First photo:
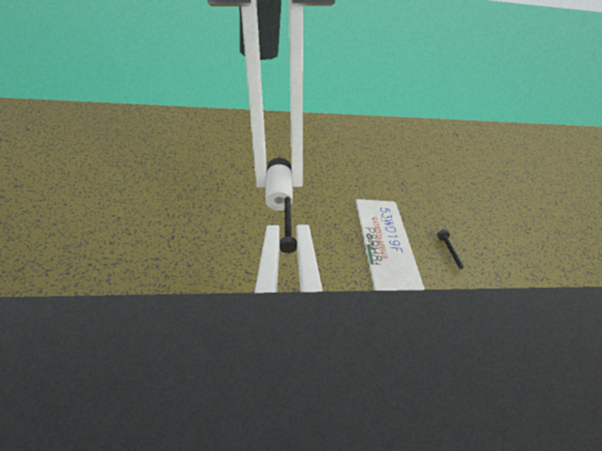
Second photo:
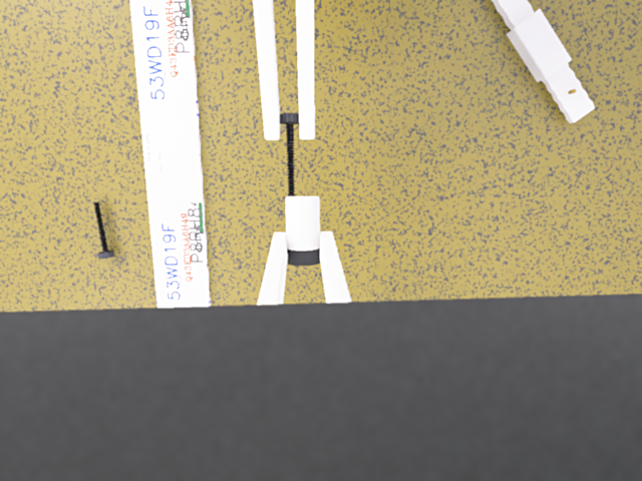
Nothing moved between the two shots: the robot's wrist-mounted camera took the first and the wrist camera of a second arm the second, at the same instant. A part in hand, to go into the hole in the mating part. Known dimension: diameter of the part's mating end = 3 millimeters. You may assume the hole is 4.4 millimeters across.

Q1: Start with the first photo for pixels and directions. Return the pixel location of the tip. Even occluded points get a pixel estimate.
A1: (287, 198)
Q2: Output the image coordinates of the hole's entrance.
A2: (278, 201)
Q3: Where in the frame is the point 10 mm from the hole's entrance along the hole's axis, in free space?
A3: (278, 217)
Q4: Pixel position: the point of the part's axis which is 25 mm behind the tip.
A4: (288, 242)
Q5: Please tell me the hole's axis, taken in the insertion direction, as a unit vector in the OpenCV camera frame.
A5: [-0.03, -0.73, 0.68]
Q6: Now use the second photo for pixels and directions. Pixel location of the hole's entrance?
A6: (302, 196)
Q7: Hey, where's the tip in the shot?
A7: (291, 196)
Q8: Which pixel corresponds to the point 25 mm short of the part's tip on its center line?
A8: (289, 122)
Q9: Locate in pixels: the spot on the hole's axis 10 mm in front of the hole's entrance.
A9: (301, 168)
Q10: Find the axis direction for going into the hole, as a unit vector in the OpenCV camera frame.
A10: [0.01, 0.99, 0.13]
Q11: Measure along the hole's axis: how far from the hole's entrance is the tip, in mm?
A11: 0.3 mm
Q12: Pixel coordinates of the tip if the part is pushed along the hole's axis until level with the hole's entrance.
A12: (291, 197)
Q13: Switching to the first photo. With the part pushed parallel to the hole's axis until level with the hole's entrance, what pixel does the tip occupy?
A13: (287, 198)
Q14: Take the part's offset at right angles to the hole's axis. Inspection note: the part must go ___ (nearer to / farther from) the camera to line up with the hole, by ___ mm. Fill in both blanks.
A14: Farther from, 2.1 mm
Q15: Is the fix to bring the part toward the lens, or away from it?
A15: Away from the lens, 2.1 mm.
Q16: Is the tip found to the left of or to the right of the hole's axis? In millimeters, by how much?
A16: Right, 3.8 mm
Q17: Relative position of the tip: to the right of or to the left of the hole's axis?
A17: Right
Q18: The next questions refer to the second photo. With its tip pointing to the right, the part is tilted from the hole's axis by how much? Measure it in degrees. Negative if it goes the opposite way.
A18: 0
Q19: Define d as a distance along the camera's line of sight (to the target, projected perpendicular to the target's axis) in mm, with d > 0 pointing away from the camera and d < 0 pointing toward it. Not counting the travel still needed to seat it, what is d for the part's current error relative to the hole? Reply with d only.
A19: -1.9
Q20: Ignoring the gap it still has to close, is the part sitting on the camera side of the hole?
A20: Yes
